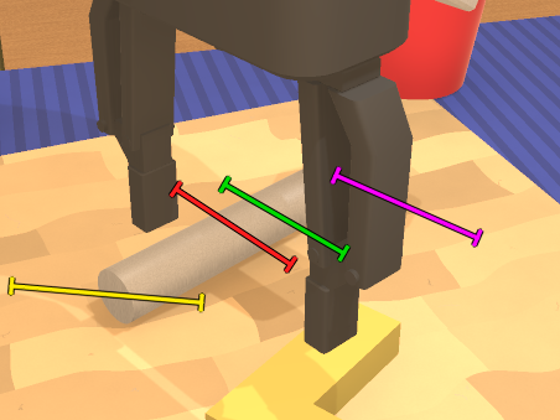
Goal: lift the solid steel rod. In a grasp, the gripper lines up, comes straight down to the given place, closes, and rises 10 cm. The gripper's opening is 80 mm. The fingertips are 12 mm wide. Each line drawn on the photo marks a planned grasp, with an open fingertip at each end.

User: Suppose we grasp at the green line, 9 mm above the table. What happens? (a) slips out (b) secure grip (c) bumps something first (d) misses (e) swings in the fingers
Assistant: b
